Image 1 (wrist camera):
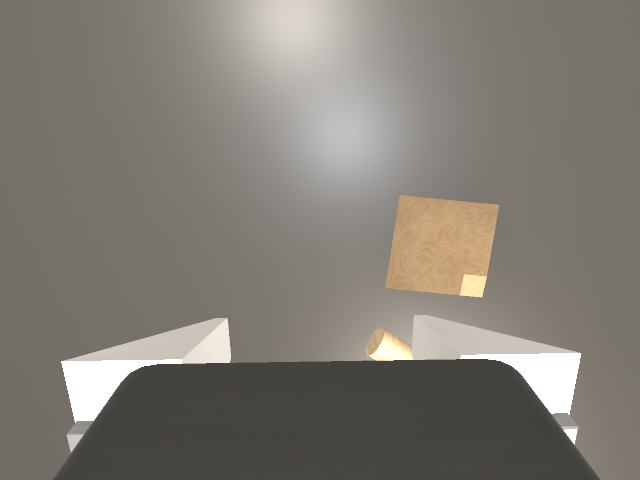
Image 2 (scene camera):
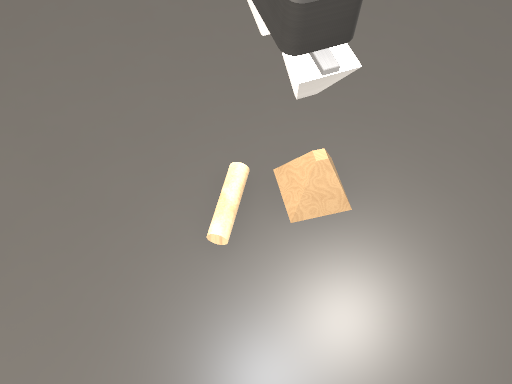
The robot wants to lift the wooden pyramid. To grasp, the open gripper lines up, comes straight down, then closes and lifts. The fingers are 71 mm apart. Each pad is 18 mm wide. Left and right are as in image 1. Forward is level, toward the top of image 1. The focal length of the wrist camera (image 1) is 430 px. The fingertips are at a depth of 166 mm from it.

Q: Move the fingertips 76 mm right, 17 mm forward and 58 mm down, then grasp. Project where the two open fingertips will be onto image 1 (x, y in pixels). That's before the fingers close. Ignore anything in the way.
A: (400, 247) and (541, 245)

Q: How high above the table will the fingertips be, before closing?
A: 37 mm

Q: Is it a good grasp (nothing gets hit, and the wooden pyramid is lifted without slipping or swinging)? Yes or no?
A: Yes

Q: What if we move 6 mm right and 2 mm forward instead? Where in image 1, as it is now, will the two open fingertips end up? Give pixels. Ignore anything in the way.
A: (244, 333) and (428, 330)

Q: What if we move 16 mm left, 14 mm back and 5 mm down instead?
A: (194, 362) and (368, 359)

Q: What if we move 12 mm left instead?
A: (198, 337) and (381, 334)

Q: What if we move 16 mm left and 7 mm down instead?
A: (192, 329) and (369, 326)

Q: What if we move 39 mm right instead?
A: (331, 337) and (514, 334)

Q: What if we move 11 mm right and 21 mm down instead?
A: (263, 312) and (427, 309)

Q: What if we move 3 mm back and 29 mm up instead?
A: (212, 390) and (430, 386)
